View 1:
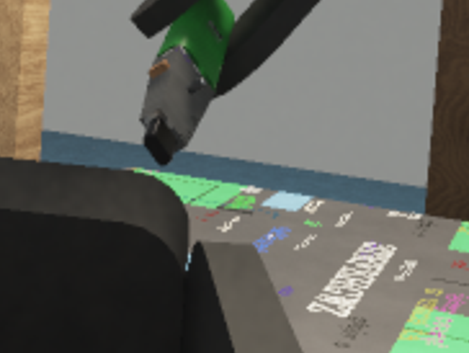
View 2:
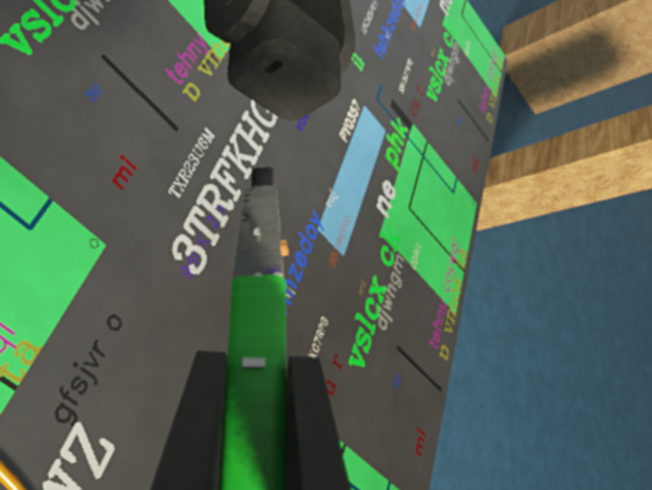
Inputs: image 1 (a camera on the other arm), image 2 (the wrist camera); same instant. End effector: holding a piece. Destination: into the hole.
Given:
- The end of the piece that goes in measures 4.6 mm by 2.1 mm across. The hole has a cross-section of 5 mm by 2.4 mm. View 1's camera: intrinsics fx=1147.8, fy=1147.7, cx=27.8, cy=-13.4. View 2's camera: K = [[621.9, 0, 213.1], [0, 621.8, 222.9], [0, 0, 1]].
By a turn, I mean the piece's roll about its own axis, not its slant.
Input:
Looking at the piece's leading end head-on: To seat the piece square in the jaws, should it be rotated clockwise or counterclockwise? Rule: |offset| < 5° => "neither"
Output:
Counterclockwise
